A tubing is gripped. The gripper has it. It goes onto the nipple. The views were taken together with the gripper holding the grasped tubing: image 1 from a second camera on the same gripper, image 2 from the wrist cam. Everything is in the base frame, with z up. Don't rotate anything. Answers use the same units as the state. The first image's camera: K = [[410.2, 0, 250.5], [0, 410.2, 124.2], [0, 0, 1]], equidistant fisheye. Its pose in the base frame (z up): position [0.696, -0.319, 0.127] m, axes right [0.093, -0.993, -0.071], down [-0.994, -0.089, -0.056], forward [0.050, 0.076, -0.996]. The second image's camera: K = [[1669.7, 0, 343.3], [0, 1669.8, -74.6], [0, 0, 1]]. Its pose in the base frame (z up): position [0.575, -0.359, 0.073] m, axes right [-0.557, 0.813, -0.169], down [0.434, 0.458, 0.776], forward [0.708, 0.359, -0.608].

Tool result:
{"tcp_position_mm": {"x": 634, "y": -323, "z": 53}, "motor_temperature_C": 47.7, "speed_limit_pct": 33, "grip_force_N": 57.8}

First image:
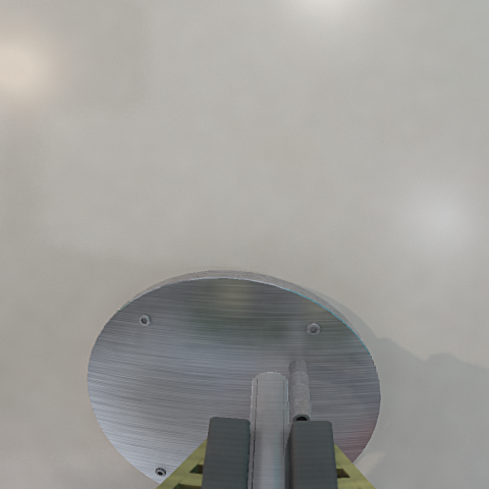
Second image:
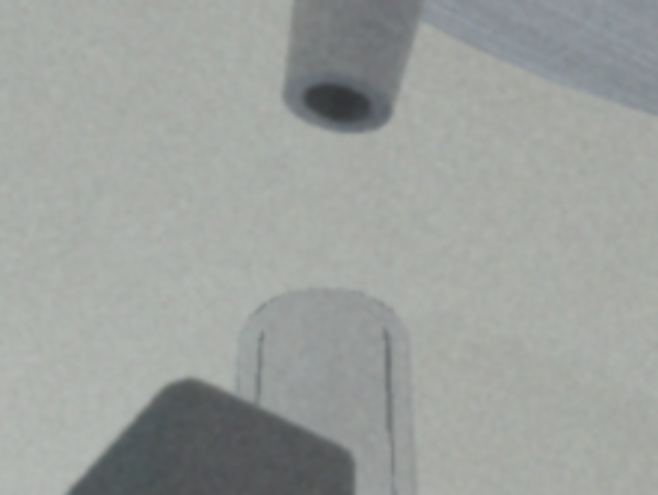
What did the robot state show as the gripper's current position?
{"x": 634, "y": -323, "z": 53}

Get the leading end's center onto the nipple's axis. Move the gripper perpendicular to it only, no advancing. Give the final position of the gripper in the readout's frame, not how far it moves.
{"x": 620, "y": -332, "z": 53}

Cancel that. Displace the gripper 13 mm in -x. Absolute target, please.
{"x": 621, "y": -323, "z": 53}

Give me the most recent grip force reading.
57.8 N
